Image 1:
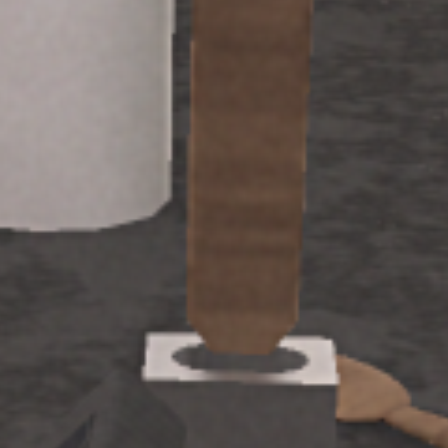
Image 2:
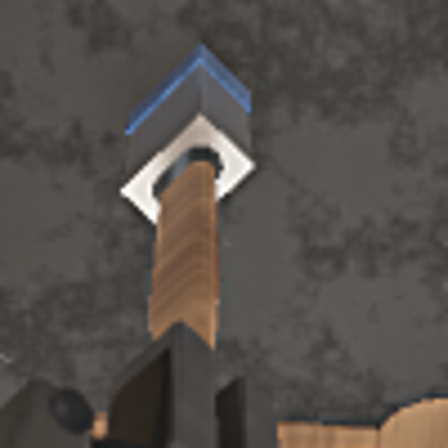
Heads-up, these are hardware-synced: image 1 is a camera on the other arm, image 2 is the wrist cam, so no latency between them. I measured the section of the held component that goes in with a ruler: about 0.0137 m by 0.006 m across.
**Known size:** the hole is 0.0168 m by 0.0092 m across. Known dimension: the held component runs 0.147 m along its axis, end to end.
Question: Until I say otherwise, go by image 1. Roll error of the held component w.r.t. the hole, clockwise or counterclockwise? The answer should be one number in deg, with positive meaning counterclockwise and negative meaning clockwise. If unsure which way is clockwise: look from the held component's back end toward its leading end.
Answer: 0.0

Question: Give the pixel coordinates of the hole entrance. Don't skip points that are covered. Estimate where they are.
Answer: (240, 358)

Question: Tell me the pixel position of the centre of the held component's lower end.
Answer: (241, 348)

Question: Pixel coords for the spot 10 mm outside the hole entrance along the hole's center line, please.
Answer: (243, 280)

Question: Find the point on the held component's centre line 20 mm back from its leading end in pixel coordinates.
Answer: (246, 188)

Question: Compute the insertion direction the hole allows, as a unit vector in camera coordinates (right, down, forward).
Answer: [-0.04, 0.90, 0.44]

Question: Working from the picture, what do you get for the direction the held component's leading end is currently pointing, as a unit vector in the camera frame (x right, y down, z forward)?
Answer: [-0.04, 0.90, 0.44]

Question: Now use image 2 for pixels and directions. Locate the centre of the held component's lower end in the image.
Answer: (187, 181)

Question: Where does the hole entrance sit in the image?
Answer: (187, 178)

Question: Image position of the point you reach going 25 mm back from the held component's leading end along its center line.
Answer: (186, 228)

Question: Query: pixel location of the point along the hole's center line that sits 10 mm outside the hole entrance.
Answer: (187, 196)

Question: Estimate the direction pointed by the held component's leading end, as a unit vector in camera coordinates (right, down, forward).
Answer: [0.02, -0.48, 0.88]

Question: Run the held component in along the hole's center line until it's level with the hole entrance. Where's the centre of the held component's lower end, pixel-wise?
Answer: (187, 178)

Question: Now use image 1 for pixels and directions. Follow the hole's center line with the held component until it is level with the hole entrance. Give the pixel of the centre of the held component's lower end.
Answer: (240, 358)
